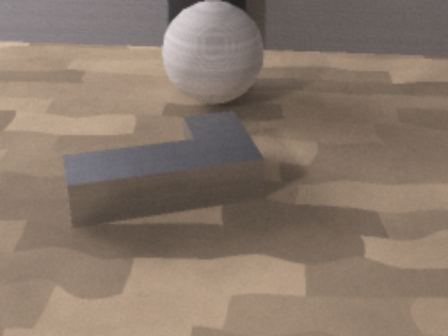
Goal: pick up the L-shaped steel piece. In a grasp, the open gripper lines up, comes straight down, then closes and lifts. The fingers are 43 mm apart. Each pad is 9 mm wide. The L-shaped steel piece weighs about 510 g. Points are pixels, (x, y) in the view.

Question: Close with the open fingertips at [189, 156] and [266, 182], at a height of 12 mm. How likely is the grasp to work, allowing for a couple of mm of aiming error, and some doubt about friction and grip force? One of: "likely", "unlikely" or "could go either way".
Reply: unlikely
